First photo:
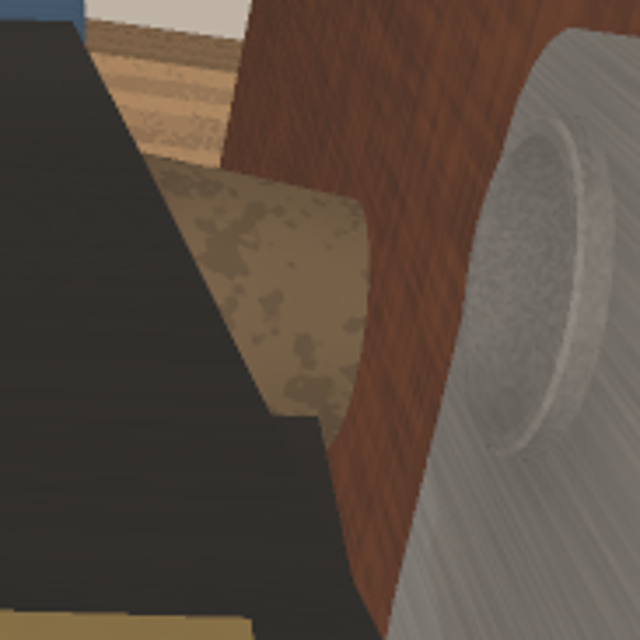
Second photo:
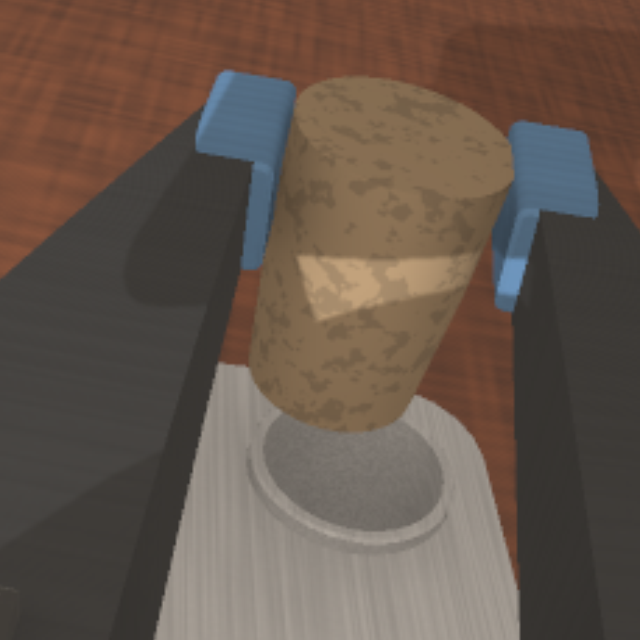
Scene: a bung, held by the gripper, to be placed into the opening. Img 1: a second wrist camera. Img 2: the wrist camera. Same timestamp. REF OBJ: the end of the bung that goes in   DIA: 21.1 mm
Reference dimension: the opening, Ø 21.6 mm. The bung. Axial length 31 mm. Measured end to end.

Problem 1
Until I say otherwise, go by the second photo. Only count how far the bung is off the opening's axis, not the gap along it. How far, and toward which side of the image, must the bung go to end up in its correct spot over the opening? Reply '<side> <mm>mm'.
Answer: right 5.6mm
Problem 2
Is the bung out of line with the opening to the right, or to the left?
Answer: left
